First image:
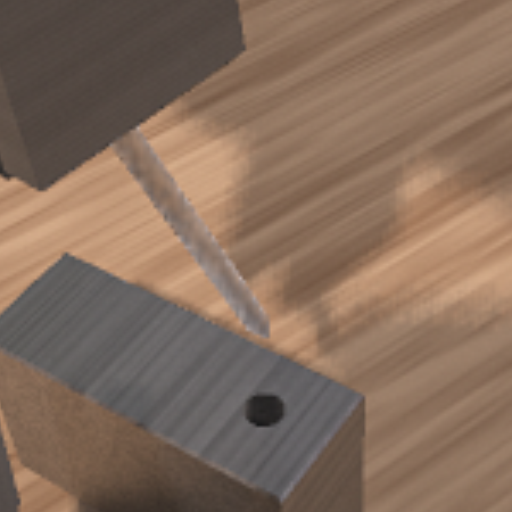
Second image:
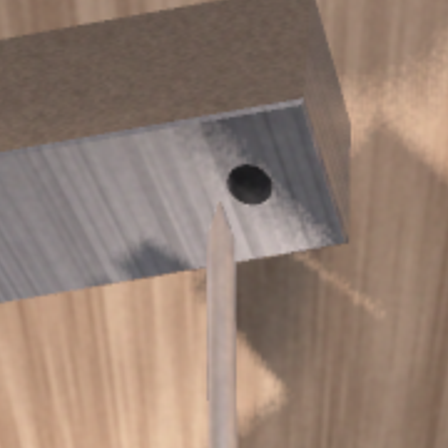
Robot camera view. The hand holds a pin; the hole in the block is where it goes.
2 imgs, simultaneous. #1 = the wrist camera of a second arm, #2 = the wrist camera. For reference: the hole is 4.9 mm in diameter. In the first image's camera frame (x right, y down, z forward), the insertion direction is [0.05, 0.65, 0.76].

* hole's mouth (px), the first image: [264, 410]
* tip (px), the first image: [267, 336]
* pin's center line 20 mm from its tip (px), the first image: [207, 253]
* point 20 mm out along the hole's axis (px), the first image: [253, 290]
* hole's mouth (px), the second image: [249, 185]
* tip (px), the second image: [220, 203]
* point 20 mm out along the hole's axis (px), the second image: [237, 296]
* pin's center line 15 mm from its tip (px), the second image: [221, 332]
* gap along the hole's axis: 8.6 mm
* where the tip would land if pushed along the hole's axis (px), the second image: [226, 158]
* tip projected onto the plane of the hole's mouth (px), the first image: [271, 385]
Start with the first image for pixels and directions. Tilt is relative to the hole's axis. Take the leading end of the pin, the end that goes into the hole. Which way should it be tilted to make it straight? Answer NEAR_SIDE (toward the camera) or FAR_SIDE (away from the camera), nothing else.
NEAR_SIDE
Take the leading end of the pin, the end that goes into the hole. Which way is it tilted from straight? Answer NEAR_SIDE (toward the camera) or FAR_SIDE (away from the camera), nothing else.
FAR_SIDE
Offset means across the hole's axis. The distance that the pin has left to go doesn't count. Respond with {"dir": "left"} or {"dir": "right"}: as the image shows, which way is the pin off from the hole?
{"dir": "right"}
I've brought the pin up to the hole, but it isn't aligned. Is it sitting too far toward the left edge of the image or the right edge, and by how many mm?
The right edge, 1.1 mm
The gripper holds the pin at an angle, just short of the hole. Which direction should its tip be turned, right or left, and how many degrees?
Left, 15 degrees
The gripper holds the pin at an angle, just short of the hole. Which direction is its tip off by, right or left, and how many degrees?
Right, 15 degrees
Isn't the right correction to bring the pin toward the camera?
Yes
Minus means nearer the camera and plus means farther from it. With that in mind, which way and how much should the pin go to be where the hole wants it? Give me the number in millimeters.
-3.6 mm
